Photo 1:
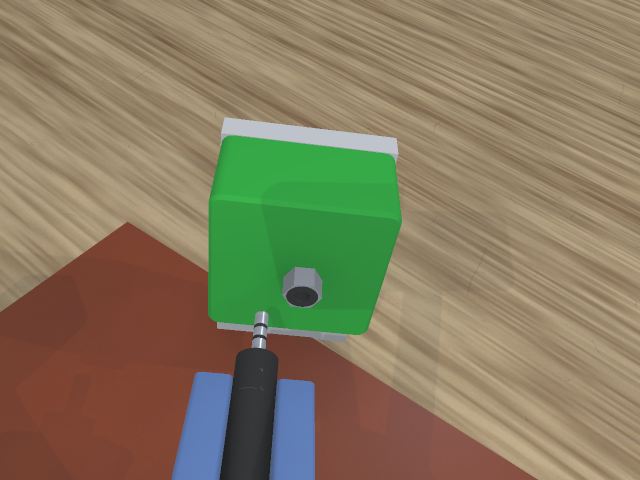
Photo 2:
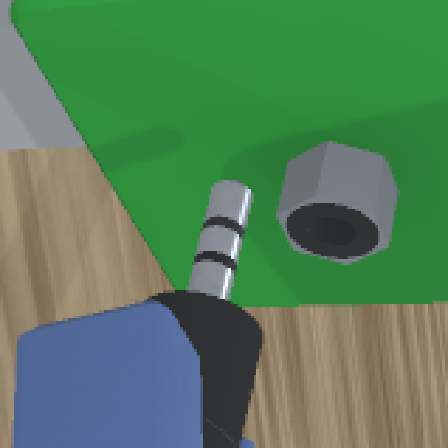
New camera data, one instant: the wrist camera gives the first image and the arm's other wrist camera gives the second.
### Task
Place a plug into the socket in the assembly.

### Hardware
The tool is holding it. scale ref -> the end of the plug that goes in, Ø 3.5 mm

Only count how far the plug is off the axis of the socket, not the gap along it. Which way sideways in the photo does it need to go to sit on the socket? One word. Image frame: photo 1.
right
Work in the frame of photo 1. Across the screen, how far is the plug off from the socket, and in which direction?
10.0 mm to the left
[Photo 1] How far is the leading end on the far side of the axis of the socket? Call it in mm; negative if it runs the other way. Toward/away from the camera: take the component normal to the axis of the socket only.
5.2
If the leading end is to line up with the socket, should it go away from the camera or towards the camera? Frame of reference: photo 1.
Towards
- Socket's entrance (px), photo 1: (302, 296)
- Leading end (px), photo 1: (262, 313)
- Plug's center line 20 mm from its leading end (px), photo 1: (254, 381)
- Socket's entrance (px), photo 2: (332, 231)
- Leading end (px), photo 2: (233, 188)
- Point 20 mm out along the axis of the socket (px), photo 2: (293, 426)
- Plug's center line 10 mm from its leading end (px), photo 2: (209, 286)
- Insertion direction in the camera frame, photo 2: [0.21, -0.85, 0.49]
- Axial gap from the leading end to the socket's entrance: 2.5 mm
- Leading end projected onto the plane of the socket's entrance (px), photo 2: (238, 165)
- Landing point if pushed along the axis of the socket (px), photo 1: (263, 306)
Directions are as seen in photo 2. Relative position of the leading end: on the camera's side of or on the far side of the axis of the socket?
Camera's side
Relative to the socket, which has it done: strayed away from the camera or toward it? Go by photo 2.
toward
